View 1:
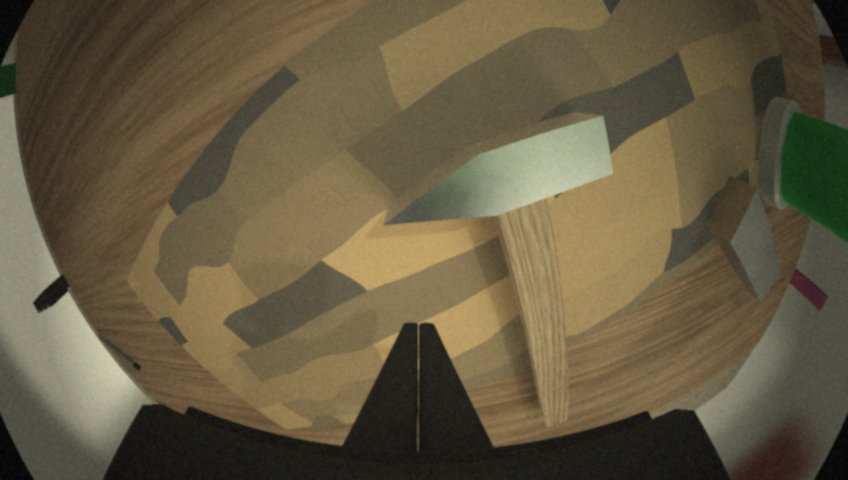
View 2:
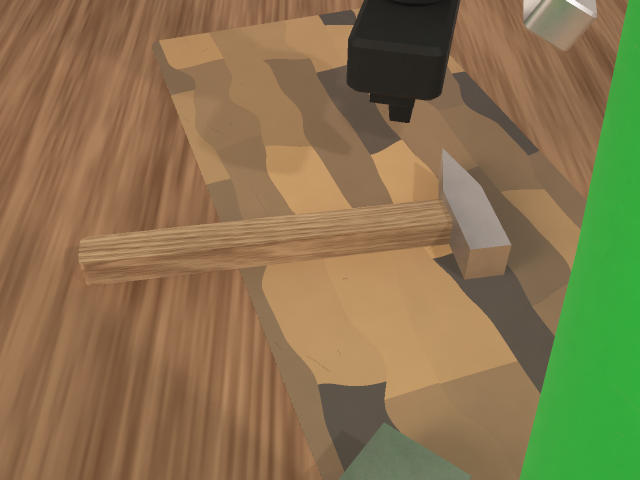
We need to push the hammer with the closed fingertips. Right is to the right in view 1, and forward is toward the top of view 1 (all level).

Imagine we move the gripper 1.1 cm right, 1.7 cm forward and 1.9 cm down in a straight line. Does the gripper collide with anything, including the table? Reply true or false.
false
